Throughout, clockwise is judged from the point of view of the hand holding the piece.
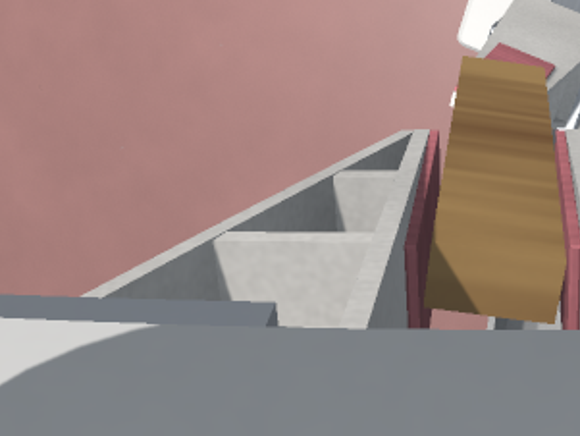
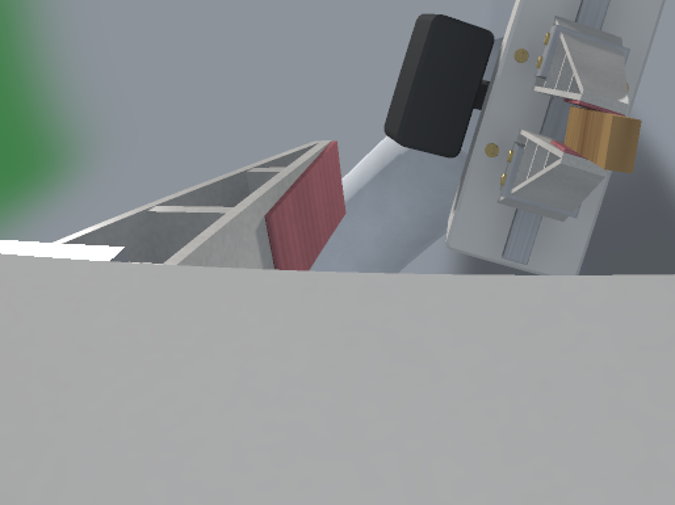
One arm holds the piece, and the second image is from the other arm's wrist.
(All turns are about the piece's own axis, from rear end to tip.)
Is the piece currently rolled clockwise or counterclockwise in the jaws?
Clockwise

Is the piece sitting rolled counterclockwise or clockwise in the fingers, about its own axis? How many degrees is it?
8° clockwise
